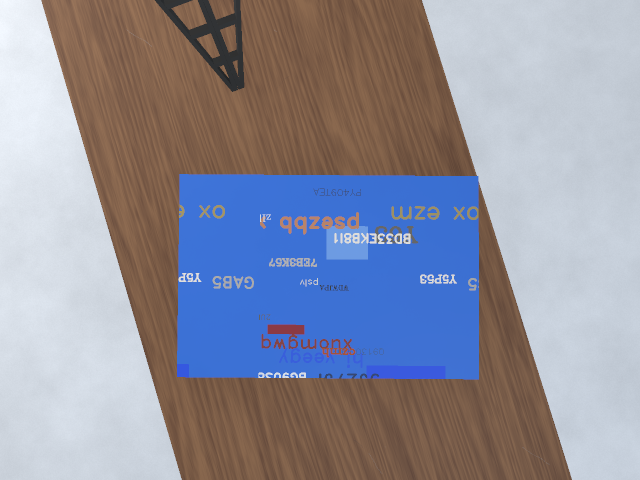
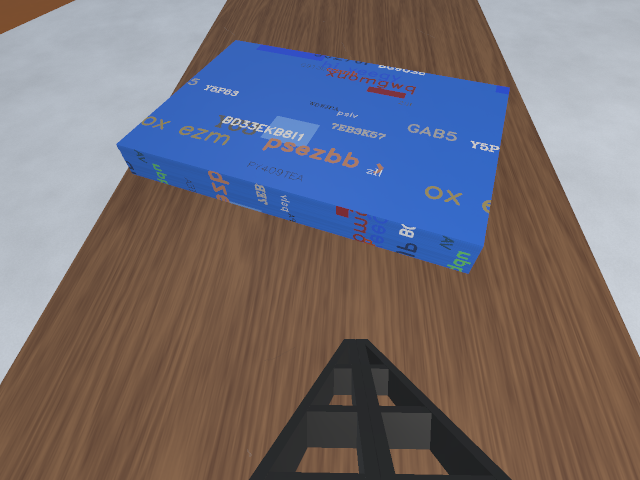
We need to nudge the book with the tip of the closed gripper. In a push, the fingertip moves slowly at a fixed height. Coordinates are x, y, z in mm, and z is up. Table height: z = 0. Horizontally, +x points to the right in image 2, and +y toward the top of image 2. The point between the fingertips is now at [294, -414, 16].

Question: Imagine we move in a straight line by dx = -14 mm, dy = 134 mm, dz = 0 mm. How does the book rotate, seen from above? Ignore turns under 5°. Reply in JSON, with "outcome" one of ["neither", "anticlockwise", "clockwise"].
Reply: {"outcome": "neither"}

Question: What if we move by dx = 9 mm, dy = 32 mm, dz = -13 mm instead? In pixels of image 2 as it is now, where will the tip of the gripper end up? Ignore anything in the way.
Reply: [368, 292]

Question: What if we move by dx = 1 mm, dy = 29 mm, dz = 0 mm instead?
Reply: [353, 283]

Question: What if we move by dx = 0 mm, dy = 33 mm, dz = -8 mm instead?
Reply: [350, 286]

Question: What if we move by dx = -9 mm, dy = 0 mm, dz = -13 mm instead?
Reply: [332, 361]
